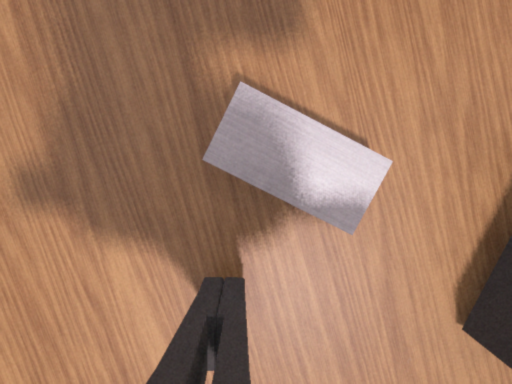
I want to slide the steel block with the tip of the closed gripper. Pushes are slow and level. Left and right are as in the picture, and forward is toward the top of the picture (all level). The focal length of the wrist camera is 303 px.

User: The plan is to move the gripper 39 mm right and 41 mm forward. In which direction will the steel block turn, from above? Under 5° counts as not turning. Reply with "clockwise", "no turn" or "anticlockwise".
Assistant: anticlockwise

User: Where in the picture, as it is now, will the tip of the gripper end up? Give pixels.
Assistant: [325, 195]

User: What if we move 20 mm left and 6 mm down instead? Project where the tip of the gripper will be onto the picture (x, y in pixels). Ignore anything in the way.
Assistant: [175, 293]
